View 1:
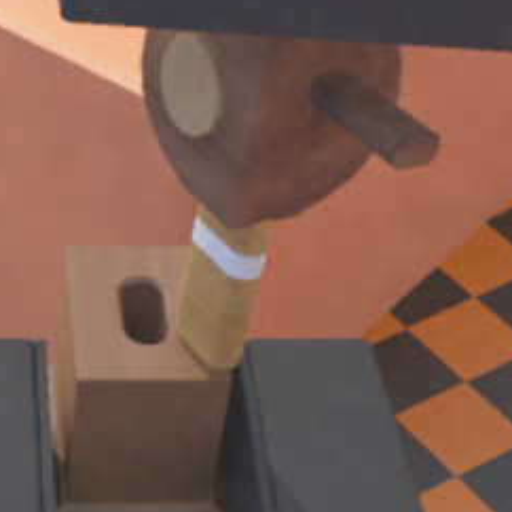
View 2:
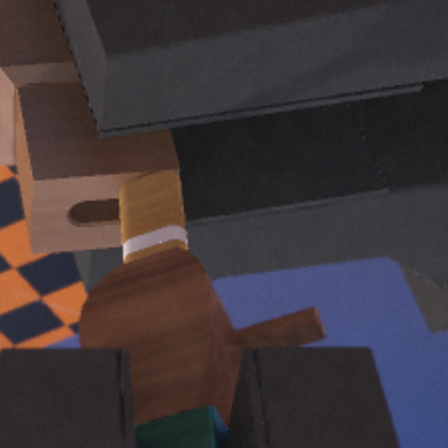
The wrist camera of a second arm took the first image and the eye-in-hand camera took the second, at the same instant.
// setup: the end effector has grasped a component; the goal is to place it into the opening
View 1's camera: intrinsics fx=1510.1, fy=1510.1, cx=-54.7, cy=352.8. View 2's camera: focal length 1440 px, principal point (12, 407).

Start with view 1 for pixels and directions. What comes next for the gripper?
Tilt the component's back end 3° left and 7° towards the camera, pivoting on its tip. Roll it 25° clockwise, as seen from its back end. Shift the component 4 mm left and 3 mm away from the camera. Then slide it straight in.
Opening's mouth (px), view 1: (144, 309)
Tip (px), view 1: (206, 344)
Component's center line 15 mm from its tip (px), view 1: (251, 141)
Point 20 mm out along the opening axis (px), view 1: (176, 53)
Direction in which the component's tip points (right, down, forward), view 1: [-0.07, 0.79, 0.61]
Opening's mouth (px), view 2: (103, 212)
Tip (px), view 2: (149, 185)
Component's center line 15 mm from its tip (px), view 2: (161, 309)
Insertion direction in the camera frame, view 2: [-0.12, -0.82, 0.56]
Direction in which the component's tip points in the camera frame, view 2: [-0.01, -0.78, 0.63]
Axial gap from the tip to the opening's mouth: 0 mm
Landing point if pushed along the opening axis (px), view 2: (148, 181)
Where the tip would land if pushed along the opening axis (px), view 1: (205, 349)
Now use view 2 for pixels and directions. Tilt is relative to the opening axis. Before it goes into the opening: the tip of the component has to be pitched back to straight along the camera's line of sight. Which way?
Toward the lens
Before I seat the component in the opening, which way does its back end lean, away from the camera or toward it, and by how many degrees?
Toward the camera, by 6 degrees.
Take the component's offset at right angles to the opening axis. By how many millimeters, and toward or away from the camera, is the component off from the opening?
3 mm toward the camera.
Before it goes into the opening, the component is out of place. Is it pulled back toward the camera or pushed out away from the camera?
Pulled back
